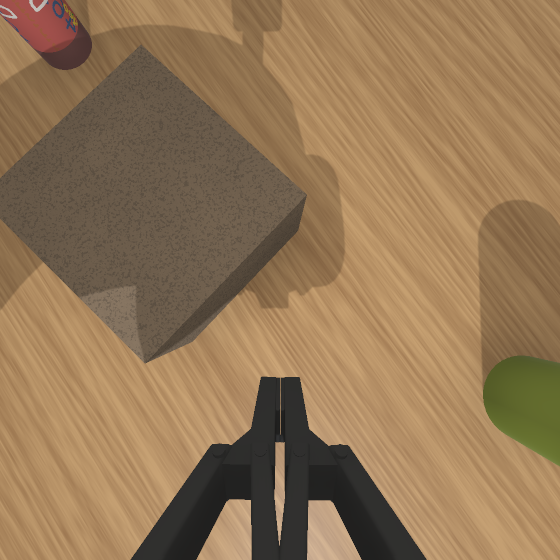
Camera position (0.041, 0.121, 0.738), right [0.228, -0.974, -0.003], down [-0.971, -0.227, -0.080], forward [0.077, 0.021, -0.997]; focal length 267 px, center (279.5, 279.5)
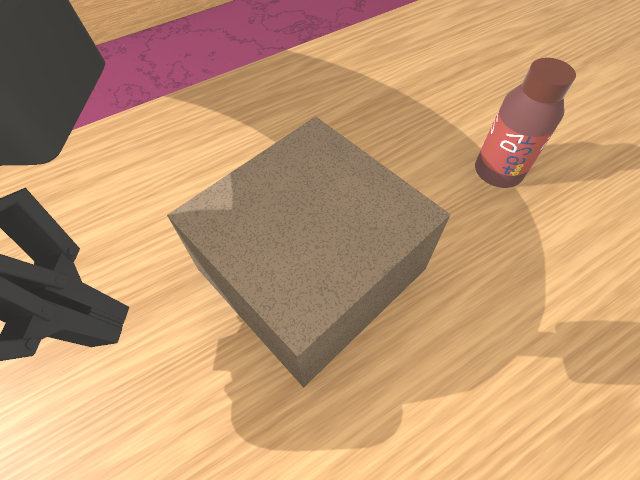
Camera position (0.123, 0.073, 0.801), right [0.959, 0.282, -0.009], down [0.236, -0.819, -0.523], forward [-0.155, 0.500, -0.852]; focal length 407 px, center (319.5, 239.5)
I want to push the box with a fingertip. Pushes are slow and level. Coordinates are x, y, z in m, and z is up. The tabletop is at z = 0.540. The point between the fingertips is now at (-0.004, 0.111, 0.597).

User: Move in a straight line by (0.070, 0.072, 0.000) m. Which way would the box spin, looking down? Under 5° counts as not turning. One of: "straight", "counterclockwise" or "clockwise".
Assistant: straight
